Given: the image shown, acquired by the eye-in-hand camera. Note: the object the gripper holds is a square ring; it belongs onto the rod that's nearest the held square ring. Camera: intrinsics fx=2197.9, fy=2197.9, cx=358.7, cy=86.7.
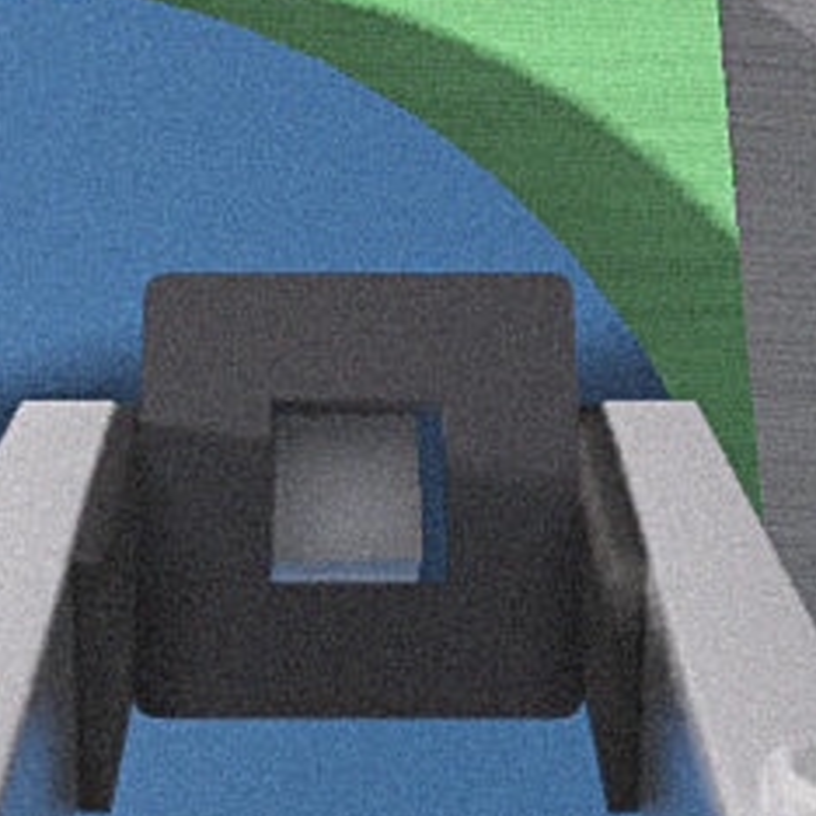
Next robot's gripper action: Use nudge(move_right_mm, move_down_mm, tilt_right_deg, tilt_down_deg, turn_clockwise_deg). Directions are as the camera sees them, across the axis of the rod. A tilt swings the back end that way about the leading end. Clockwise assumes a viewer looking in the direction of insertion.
nudge(-1.2, -1.6, 1, -1, -2)
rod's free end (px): [344, 485]
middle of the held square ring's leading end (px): [359, 499]
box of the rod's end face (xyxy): [268, 408, 422, 563]
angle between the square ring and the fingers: 29.4 deg
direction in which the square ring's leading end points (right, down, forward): [0.01, 0.29, 0.96]
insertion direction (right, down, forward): [0.00, 0.30, 0.95]
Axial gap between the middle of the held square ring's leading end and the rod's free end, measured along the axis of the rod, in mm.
Hard to tell from nearly end-on: about 0 to 17 mm. A side view would help.
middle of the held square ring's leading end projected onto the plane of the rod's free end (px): [359, 506]
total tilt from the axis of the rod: 1.1 deg
